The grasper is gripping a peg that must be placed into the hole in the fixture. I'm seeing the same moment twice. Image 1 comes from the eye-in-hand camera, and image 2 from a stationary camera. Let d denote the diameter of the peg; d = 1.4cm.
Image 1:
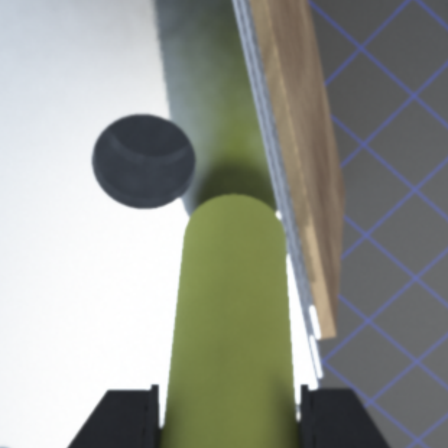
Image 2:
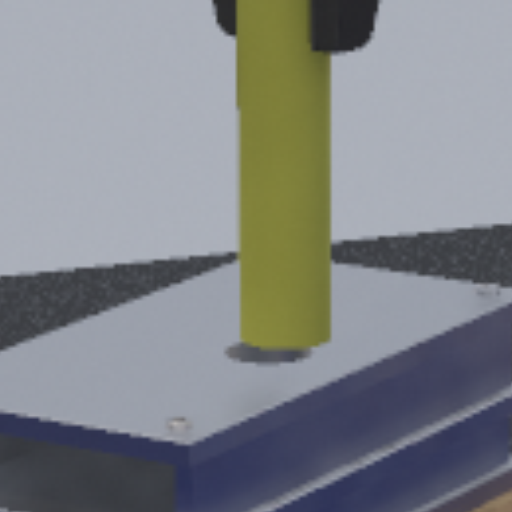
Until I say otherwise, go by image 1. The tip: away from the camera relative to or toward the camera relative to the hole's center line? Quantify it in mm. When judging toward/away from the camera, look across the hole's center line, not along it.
Away, 7.6 mm
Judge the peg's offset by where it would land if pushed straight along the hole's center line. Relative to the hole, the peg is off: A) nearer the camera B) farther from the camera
B
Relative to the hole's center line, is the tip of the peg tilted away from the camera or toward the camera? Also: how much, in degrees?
0 degrees
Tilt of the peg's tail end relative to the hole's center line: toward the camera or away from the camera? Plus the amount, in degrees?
0 degrees
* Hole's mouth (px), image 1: [143, 162]
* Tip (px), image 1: [234, 242]
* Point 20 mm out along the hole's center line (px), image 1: [131, 224]
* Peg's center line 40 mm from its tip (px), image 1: [230, 405]
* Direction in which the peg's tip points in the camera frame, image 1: [0.00, -0.39, 0.92]
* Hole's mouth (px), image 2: [269, 351]
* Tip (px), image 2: [285, 337]
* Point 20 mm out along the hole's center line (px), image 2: [268, 227]
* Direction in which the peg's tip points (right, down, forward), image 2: [0.01, 0.94, 0.35]
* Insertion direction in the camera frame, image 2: [0.01, 0.94, 0.35]
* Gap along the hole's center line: 6.3 mm
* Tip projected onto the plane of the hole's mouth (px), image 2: [286, 377]
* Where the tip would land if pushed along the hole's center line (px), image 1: [234, 222]
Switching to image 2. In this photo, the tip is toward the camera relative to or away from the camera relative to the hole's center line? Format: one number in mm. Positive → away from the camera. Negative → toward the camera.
-15.0
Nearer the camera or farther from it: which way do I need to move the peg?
Farther from it.
